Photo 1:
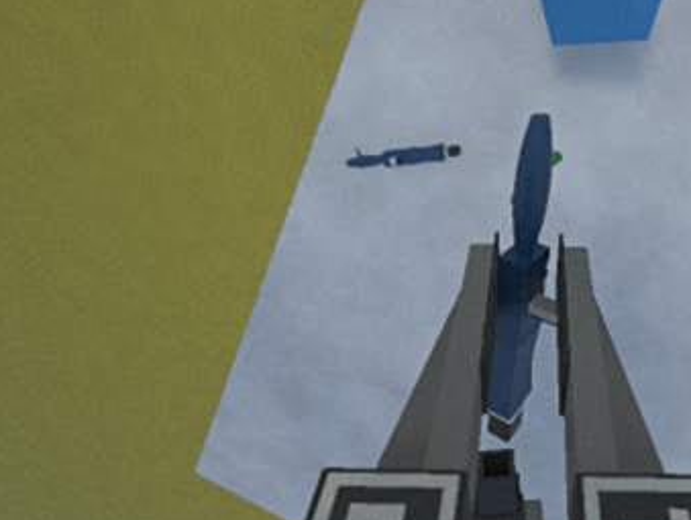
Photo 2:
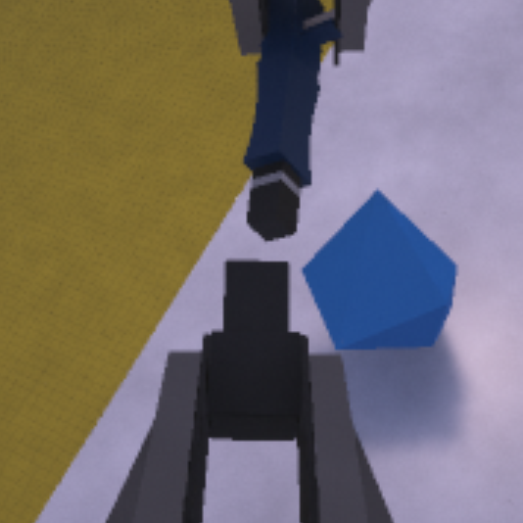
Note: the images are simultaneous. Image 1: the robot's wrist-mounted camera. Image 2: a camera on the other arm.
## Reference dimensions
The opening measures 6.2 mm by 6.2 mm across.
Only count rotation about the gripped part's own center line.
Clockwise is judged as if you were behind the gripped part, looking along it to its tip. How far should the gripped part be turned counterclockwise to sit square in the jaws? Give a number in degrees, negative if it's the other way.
28.9

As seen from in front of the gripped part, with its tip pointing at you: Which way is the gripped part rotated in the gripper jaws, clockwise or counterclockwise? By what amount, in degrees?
Counterclockwise, 28.9 degrees

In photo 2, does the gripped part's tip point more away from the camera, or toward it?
Toward

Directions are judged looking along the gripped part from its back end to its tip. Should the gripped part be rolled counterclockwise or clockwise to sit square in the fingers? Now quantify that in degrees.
Counterclockwise, 28.9 degrees
